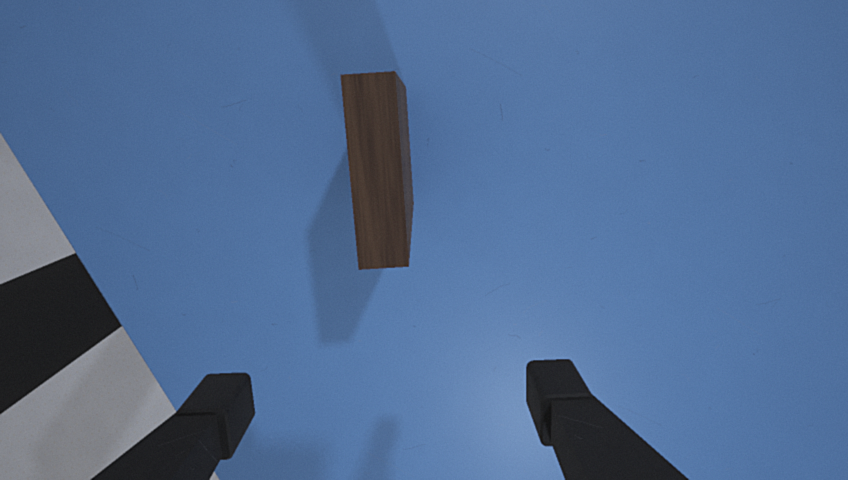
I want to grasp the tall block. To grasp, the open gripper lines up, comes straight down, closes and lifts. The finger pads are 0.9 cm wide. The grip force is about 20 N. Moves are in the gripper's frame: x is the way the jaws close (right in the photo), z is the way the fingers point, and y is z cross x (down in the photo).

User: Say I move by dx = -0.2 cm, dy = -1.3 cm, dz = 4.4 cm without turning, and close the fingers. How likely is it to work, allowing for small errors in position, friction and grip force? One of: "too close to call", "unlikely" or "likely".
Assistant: unlikely
